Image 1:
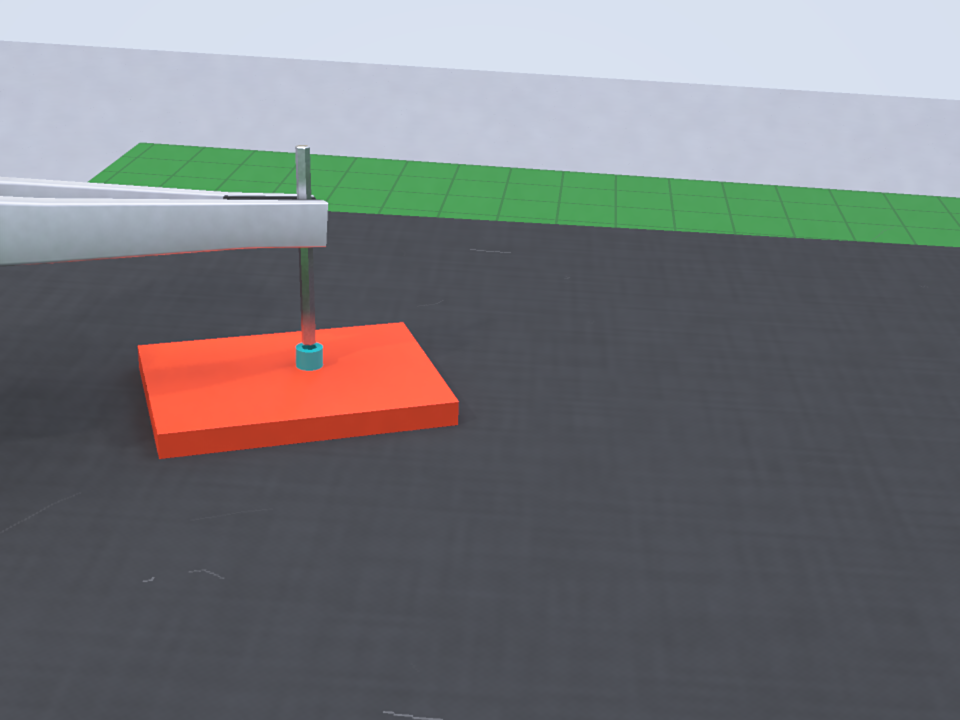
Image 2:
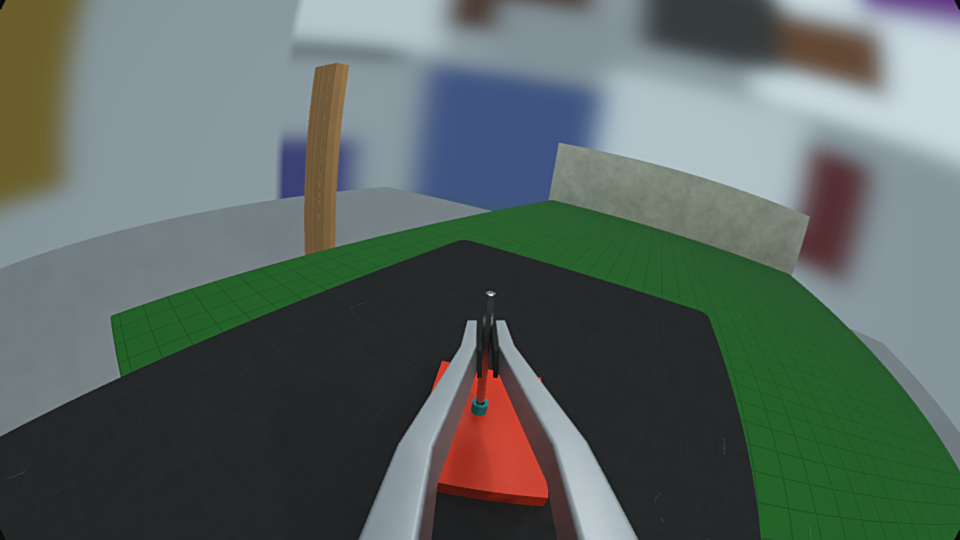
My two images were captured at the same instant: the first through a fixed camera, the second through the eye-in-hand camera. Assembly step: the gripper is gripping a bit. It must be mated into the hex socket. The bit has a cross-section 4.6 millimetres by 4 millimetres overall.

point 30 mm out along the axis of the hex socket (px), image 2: (489, 358)
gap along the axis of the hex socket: 1.2 mm
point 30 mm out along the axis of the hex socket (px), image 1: (308, 260)
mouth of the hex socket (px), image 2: (480, 402)
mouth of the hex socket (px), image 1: (309, 346)
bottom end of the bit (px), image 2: (480, 400)
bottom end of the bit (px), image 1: (308, 343)
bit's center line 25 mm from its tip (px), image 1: (306, 269)
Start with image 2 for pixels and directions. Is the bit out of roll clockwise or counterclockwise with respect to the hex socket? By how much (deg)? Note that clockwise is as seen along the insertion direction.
Unclear from this view: somewhere between 19° clockwise and 9° counterclockwise. I'd look again from closer, or from another side.
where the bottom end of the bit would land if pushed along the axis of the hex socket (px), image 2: (479, 402)
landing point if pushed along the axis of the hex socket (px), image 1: (308, 346)
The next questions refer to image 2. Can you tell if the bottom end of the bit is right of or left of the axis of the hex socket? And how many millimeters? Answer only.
0.2 mm left
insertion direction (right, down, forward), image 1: [-0.04, 0.91, 0.41]
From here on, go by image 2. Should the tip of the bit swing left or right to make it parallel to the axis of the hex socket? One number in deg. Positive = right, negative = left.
-4
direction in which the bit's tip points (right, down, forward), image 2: [-0.07, 0.93, 0.35]
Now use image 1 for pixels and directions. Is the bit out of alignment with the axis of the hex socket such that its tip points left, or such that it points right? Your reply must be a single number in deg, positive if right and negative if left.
+1
